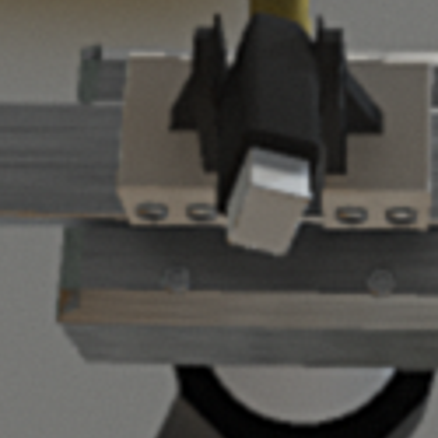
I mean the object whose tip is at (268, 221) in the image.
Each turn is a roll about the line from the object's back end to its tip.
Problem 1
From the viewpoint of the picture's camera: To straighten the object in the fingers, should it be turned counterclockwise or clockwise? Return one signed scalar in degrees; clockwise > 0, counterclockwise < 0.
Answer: -19

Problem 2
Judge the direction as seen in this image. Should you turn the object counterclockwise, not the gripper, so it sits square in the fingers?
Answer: yes

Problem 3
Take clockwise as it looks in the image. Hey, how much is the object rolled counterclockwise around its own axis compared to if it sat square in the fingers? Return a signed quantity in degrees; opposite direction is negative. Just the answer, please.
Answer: -19

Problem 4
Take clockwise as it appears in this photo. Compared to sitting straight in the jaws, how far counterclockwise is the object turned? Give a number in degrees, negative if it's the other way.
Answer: -19
